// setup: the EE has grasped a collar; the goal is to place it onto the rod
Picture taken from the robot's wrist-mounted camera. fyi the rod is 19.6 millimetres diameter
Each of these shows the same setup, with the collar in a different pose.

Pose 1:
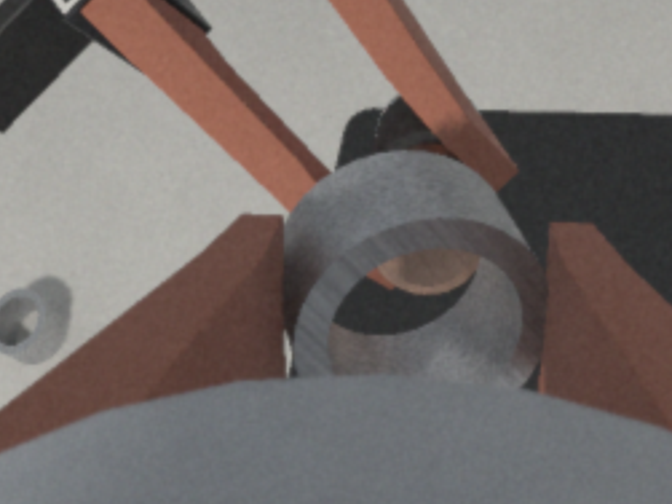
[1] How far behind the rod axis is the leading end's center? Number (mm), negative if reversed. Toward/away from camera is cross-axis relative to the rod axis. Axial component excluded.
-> -3

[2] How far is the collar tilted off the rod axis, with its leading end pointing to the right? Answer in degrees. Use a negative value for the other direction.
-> -16
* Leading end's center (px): (393,260)
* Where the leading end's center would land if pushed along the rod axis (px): (398,218)

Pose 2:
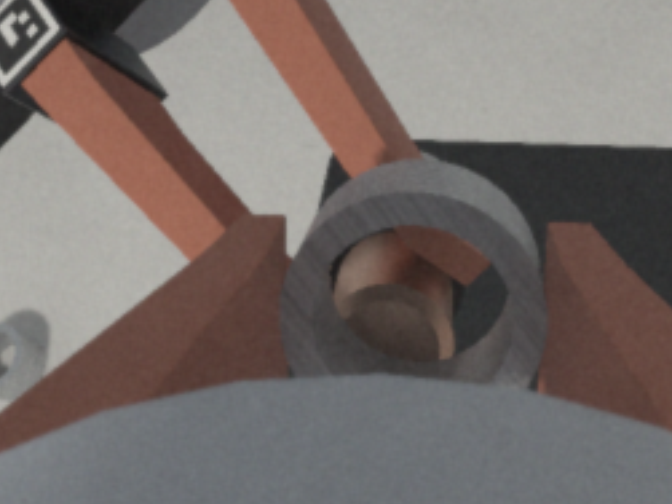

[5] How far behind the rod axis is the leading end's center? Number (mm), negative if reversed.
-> -12

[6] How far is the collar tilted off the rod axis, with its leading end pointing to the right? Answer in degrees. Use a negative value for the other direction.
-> 2
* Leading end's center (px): (419,277)
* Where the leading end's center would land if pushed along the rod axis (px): (419,276)

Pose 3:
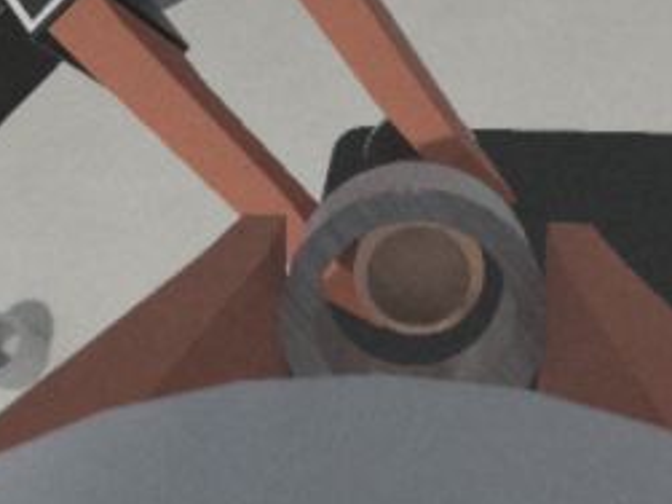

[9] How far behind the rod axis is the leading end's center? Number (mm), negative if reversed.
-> -1

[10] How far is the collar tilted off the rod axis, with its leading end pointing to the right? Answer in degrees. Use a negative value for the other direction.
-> -1
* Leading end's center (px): (413,280)
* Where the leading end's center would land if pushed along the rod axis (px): (414,268)

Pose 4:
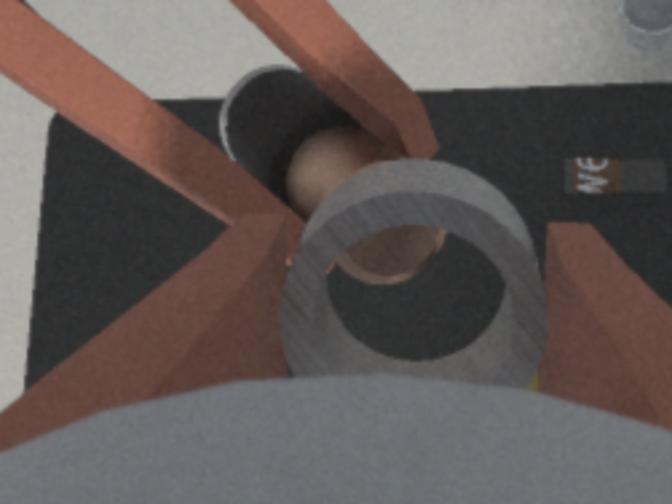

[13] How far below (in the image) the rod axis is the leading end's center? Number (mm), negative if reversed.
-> 4

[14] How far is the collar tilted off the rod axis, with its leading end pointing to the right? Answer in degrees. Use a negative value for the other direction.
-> 19
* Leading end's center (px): (416,277)
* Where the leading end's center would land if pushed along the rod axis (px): (390,252)

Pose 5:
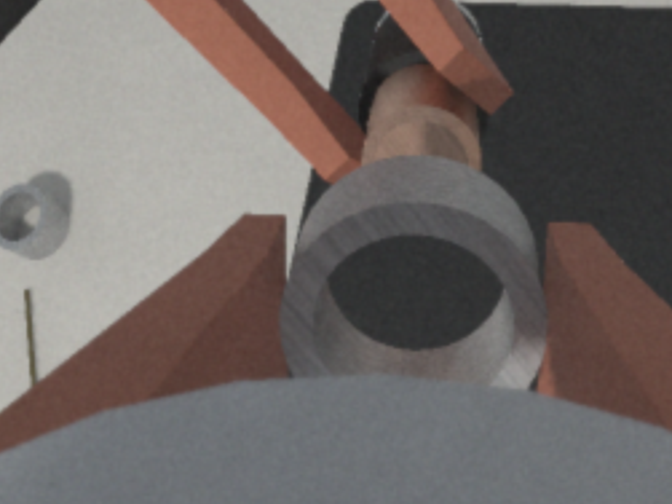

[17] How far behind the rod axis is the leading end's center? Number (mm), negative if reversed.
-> 6

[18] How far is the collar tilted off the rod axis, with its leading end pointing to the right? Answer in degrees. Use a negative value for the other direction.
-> 0
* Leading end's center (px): (416,270)
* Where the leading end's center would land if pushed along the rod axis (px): (420,201)

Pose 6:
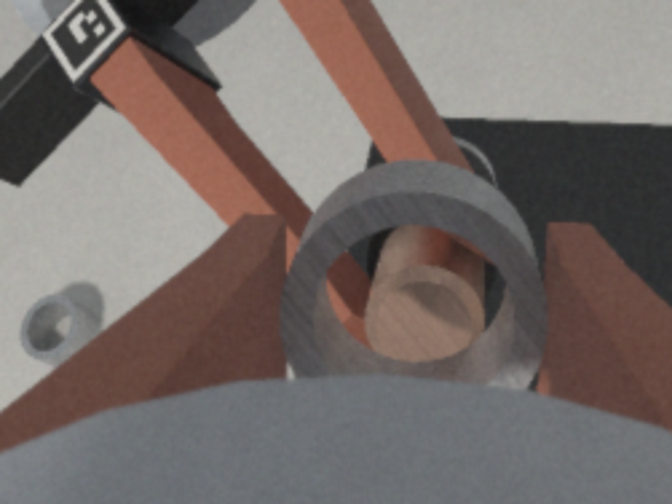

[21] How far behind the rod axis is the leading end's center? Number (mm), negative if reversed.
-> -15

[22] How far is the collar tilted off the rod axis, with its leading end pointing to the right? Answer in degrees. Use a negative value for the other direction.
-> -2
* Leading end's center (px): (416,277)
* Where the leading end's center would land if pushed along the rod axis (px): (422,239)

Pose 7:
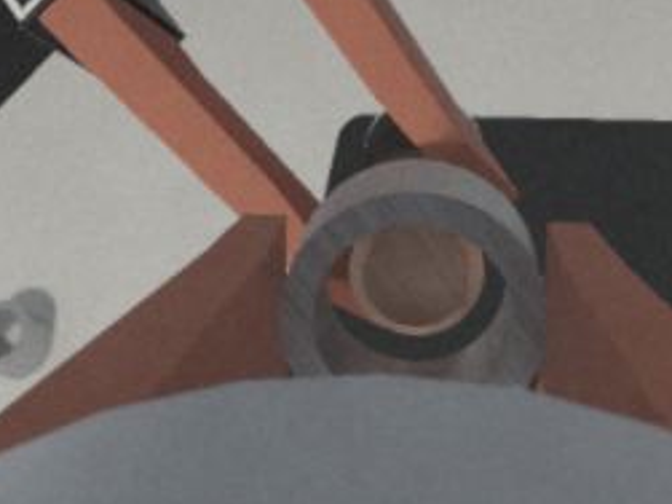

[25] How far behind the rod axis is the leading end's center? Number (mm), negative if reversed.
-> 0

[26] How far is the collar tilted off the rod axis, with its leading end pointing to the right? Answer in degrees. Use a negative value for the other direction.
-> 0
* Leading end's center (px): (416,277)
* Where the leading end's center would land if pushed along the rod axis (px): (416,275)

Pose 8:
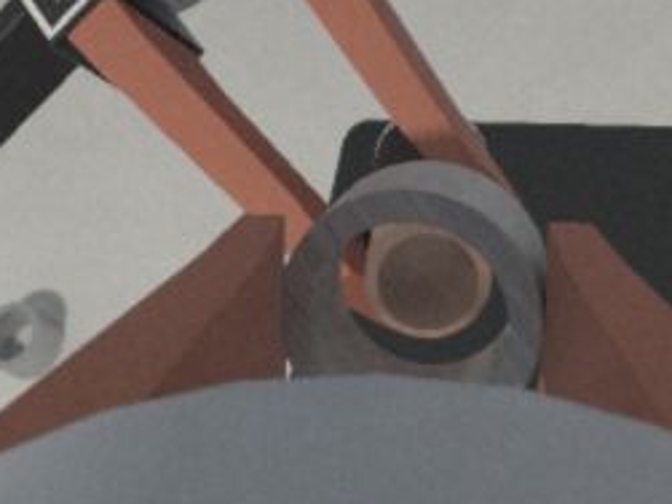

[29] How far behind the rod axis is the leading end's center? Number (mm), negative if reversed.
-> -4

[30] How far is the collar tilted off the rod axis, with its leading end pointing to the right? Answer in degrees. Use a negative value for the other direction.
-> 8
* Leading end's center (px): (429,279)
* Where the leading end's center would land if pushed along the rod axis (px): (429,257)
